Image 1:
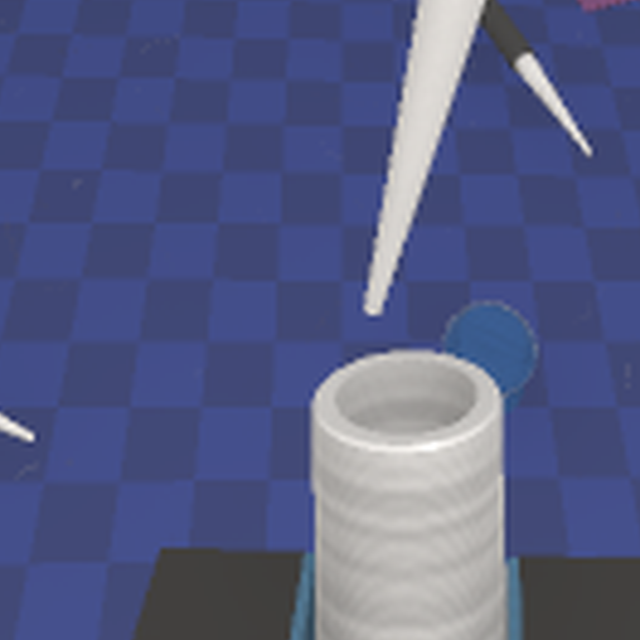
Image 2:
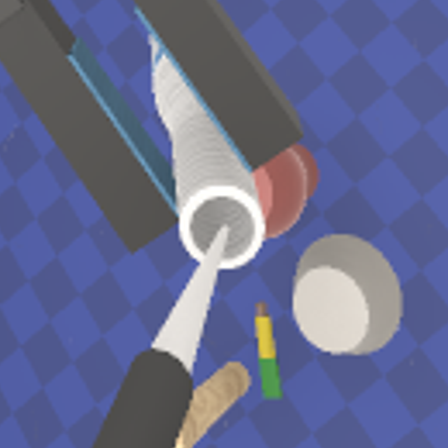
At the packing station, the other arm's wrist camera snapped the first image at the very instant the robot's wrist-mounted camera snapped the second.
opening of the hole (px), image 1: (406, 395)
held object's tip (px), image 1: (372, 309)
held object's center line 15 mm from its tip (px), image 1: (411, 155)
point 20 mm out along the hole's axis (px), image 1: (402, 171)
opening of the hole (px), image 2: (222, 228)
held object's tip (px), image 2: (225, 228)
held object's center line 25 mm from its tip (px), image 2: (193, 304)
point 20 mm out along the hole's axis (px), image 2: (232, 285)
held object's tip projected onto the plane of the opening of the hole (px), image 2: (220, 204)
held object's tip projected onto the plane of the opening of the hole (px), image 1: (374, 419)
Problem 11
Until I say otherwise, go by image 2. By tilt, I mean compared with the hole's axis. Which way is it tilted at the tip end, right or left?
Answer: right
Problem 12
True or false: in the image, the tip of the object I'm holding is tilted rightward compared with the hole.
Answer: True
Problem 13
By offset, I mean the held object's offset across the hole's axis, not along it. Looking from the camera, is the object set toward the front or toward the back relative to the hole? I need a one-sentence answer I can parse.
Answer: It is set toward the front.
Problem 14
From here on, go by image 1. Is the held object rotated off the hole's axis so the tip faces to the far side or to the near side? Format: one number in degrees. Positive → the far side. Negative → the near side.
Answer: 11
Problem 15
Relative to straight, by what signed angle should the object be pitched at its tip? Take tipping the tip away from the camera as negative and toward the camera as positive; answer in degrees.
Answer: +11°
